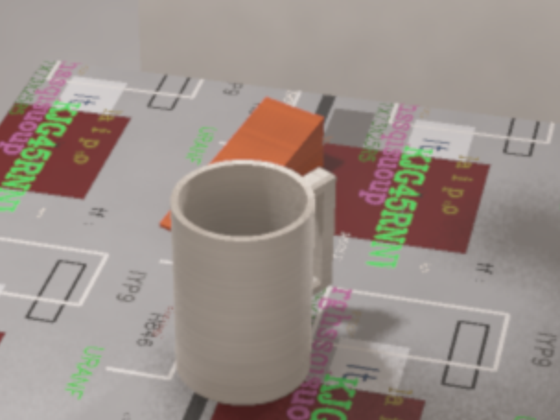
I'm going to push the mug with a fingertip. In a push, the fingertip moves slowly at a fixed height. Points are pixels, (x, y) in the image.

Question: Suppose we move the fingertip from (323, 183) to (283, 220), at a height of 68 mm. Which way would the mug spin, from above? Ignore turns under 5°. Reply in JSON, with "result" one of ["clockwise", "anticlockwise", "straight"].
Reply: {"result": "straight"}
